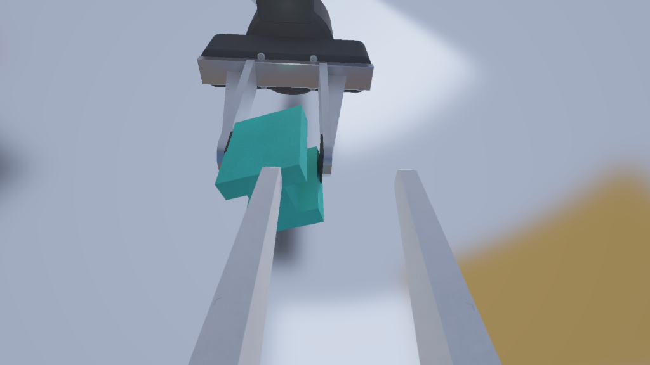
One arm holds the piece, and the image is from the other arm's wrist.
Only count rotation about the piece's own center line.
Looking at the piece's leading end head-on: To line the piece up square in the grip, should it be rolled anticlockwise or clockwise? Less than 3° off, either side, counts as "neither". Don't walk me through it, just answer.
clockwise

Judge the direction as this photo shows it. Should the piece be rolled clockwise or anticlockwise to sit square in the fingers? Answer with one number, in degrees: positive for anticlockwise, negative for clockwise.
-18.8

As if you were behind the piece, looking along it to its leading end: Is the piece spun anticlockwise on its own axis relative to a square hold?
no

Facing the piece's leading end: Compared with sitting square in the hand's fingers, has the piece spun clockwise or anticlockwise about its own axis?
anticlockwise
